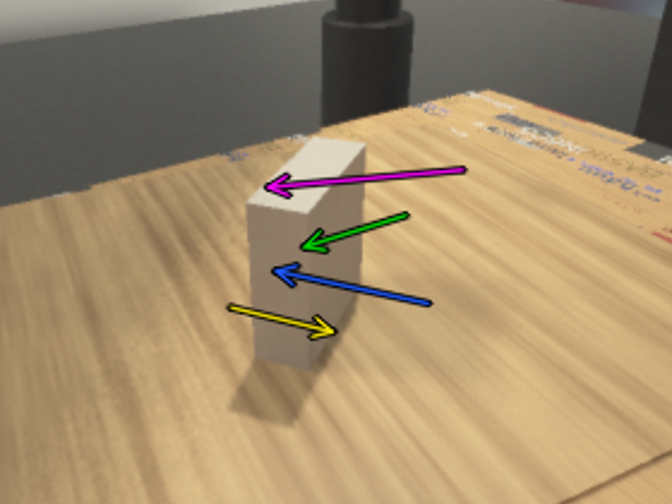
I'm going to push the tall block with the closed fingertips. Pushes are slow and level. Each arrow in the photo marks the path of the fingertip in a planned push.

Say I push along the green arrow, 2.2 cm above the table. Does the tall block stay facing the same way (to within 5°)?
No.
